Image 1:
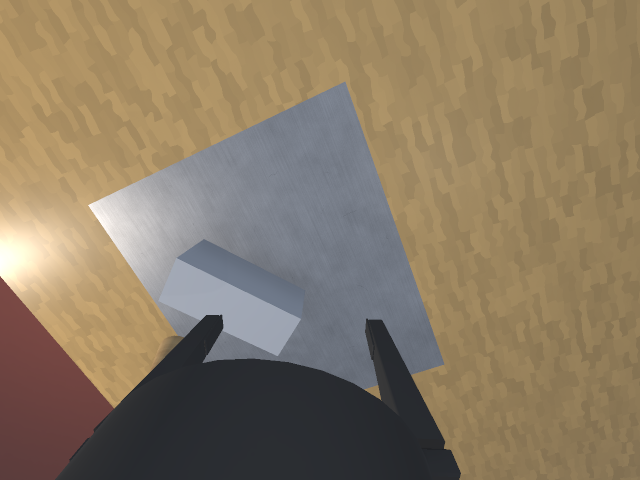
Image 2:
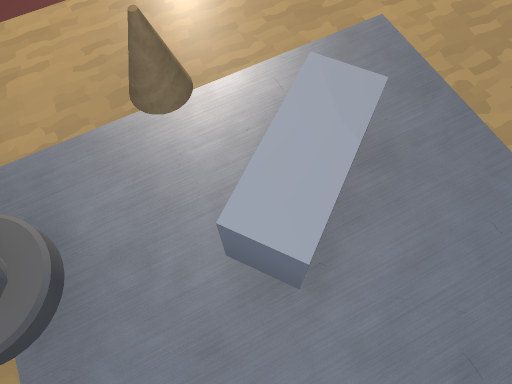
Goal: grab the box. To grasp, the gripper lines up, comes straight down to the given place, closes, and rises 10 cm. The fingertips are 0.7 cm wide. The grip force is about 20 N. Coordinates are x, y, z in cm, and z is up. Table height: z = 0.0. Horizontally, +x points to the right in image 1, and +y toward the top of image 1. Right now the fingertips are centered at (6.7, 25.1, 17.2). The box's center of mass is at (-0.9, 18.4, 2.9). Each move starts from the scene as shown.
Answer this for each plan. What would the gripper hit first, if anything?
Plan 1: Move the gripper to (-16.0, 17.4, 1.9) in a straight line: The box
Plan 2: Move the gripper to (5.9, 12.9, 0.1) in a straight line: The box
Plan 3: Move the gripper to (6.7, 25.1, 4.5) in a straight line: Nothing
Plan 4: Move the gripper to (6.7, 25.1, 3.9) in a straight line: Nothing
